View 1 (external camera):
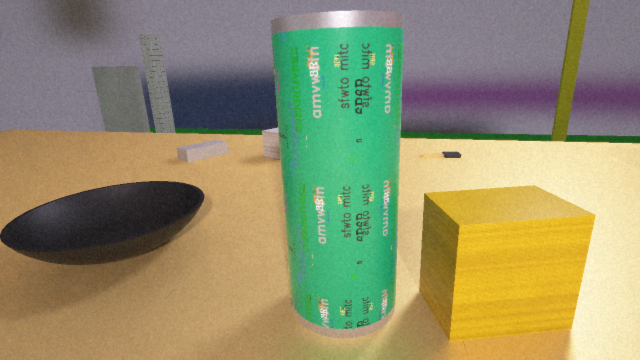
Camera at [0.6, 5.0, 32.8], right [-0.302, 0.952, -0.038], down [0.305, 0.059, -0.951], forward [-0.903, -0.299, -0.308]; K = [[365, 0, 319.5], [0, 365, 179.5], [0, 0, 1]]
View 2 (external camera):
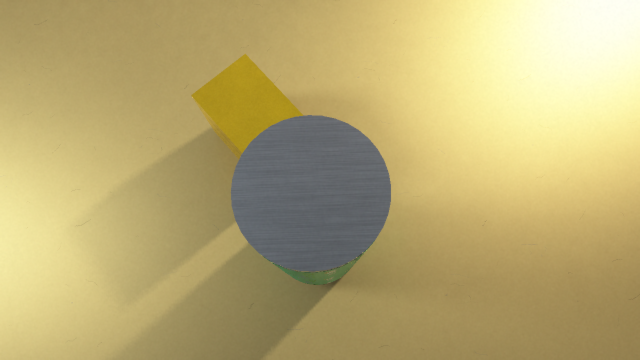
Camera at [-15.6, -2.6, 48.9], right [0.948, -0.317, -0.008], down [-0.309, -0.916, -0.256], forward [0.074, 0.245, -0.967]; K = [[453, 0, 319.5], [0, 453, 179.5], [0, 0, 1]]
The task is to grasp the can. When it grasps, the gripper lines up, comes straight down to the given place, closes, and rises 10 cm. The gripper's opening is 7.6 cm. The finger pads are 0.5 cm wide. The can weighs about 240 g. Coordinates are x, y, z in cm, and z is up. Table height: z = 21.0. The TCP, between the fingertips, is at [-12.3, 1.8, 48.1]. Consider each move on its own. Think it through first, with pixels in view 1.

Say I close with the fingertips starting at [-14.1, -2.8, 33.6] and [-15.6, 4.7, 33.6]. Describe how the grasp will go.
Open fingertips: [247, 45] and [433, 36]
Their height above the table: 12.6 cm
Way in: clear.
The fingers overlap it by 0.8 cm from their tips.
Width at the pads: 5.2 cm
Once gripped, the pads press on it head-on.
Weight: about 240 g
Center of mass: [340, 177], 0.2 cm horizontally from the middle of where it's gripped
The pads can hold that.
Answer: It's held firmly, and lifts cleanly.

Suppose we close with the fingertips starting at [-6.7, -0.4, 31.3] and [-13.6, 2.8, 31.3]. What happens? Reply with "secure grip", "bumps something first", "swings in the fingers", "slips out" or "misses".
Open fingertips: [196, 131] and [378, 99]
Their height above the table: 10.3 cm
Way in: a finger hits the can at [374, 14].
Answer: bumps something first

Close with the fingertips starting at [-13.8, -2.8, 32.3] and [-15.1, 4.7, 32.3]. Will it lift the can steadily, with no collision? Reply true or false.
Open fingertips: [247, 77] and [432, 71]
Their height above the table: 11.3 cm
Way in: clear.
The fingers overlap it by 2.1 cm from their tips.
Width at the pads: 5.2 cm
Once gripped, the pads press on it head-on.
Weight: about 240 g
Center of mass: [340, 177], 0.5 cm horizontally from the middle of where it's gripped
The pads can hold that.
Answer: true

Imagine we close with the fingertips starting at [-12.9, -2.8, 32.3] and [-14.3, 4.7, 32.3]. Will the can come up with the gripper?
Open fingertips: [237, 79] and [432, 72]
Their height above the table: 11.3 cm
Way in: clear.
The fingers overlap it by 2.1 cm from their tips.
Width at the pads: 5.0 cm
Once gripped, the pads press on it about 15° from head-on.
Weight: about 240 g
Center of mass: [340, 177], 1.3 cm horizontally from the middle of where it's gripped
The pads can hold that.
Answer: Yes.

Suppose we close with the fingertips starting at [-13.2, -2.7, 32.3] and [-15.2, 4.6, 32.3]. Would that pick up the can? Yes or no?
Open fingertips: [242, 78] and [431, 71]
Their height above the table: 11.3 cm
Way in: clear.
The fingers overlap it by 2.1 cm from their tips.
Width at the pads: 5.2 cm
Once gripped, the pads press on it about 5° from head-on.
Weight: about 240 g
Center of mass: [340, 177], 0.7 cm horizontally from the middle of where it's gripped
The pads can hold that.
Answer: Yes
